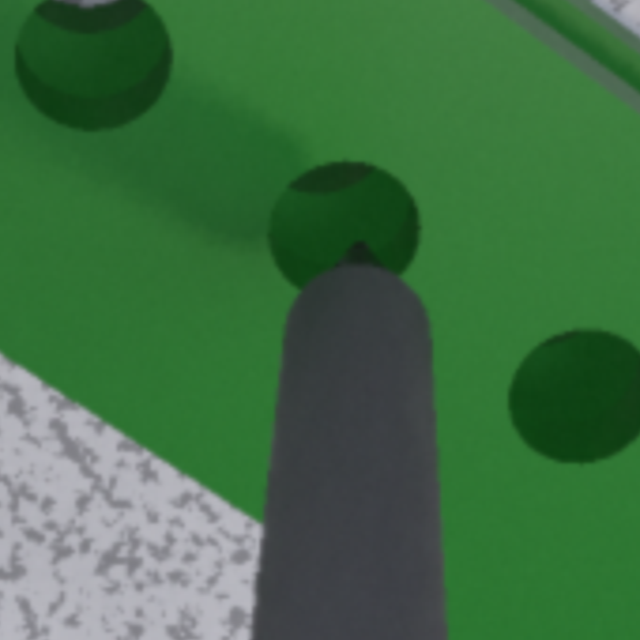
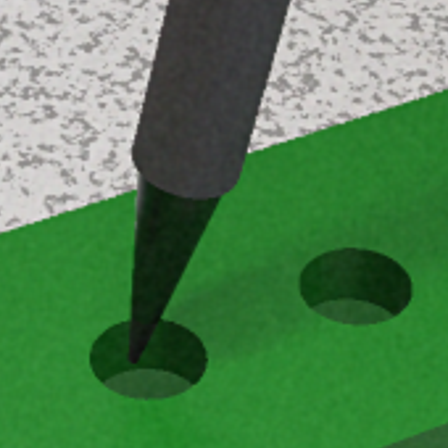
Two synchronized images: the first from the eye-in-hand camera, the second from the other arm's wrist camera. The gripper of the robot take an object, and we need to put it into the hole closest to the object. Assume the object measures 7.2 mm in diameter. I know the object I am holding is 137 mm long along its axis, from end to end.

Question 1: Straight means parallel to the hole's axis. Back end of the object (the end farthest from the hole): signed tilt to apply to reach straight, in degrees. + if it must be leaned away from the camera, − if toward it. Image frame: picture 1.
10.2°
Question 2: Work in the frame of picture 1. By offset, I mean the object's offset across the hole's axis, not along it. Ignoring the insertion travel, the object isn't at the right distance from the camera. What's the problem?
It's too far from the camera.
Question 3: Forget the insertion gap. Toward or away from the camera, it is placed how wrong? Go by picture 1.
Too far away from the camera
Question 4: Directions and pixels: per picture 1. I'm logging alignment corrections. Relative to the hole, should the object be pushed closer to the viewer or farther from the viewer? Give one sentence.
It should be pushed closer to the viewer.
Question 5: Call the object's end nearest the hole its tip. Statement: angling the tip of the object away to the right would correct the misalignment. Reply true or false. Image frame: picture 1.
false
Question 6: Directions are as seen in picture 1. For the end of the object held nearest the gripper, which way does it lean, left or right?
left
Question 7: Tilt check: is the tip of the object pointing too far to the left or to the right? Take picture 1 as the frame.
right
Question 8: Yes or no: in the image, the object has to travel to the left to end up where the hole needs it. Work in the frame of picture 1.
Yes
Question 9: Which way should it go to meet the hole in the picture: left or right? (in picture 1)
Left
